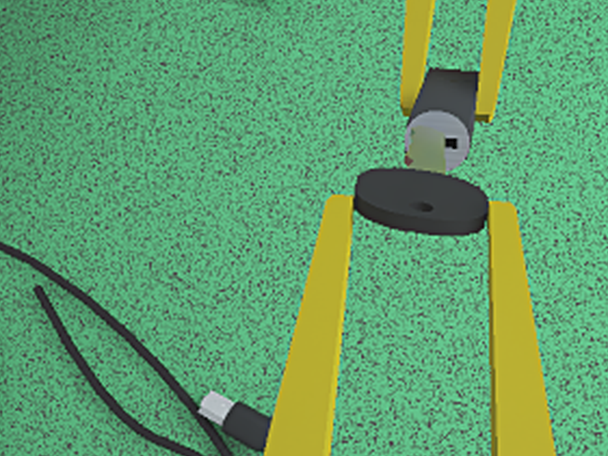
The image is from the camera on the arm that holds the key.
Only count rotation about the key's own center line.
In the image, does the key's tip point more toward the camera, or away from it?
Away

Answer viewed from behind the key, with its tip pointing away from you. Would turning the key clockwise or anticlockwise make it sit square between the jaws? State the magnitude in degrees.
Anticlockwise, 7 degrees

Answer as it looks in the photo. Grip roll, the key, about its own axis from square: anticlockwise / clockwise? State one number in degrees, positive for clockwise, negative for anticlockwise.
7

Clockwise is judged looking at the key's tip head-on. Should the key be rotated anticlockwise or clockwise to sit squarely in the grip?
Clockwise

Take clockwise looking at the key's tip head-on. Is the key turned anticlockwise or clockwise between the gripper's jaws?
Anticlockwise
